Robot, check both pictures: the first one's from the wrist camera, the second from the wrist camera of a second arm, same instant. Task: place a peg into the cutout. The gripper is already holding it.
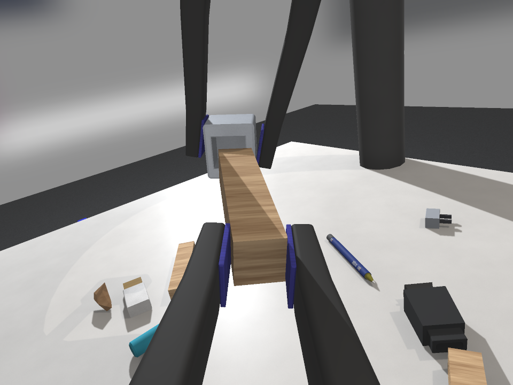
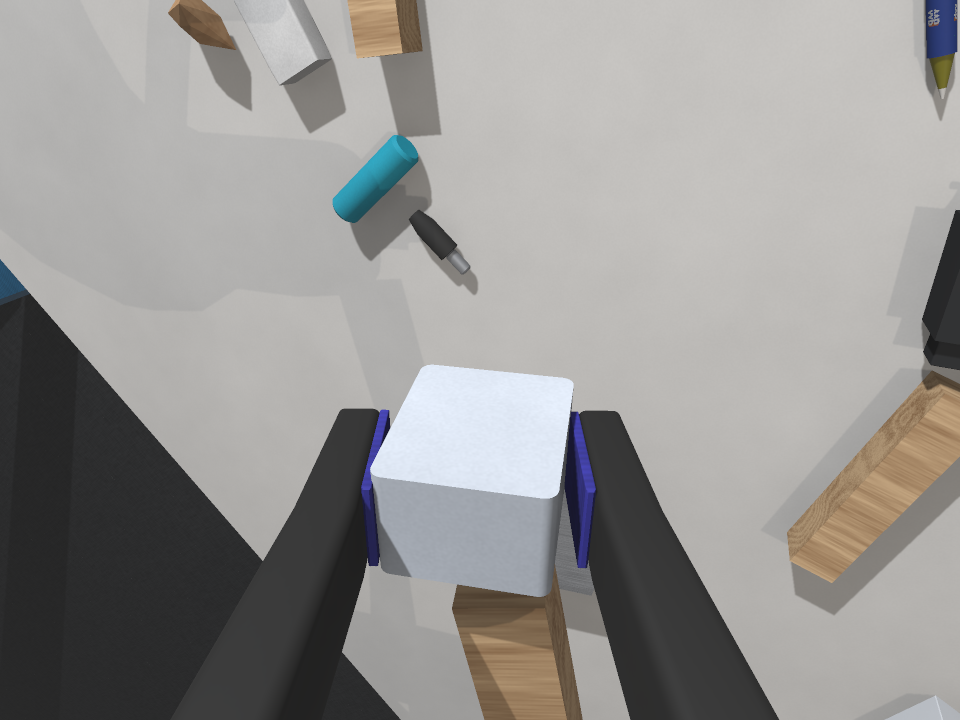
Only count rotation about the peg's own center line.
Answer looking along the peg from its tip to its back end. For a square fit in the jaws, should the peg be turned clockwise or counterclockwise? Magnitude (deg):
0 degrees
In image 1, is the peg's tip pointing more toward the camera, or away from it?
Away
